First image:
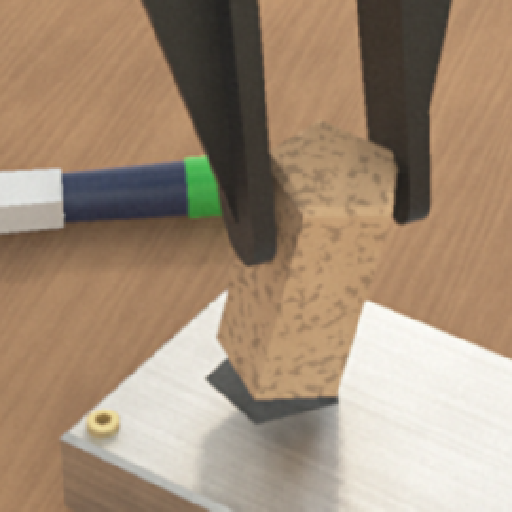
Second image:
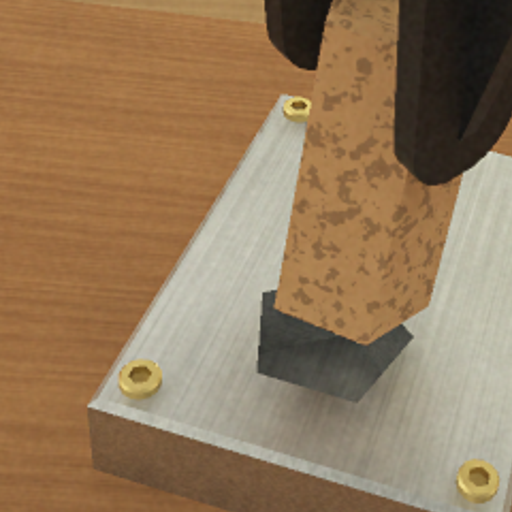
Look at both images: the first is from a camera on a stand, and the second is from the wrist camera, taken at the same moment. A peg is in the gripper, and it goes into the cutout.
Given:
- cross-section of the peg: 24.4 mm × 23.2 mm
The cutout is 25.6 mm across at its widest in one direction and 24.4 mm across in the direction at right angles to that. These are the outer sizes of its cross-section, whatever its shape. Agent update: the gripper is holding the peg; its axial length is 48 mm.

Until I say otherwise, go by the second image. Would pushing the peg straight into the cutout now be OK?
No. Tilt the peg's rear end 3° to the left and 13° nearer to the camera, pivoting on its bottom. Turn it 8° anticlockwise, as seen from its rear end. Shift the peg 1.8 mm to the left and 2.1 mm nearer to the camera. Then push it straight in.
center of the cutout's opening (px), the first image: (277,376)
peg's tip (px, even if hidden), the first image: (284,357)
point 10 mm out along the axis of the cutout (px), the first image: (277,333)
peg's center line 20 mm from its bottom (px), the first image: (305,281)
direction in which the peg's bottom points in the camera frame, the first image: [-0.23, 0.77, 0.59]
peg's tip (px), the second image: (346,297)
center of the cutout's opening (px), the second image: (329,333)
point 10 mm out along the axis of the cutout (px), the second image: (335,291)
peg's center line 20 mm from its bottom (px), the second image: (370,187)
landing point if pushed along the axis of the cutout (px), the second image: (342,324)
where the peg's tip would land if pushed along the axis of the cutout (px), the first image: (284,385)
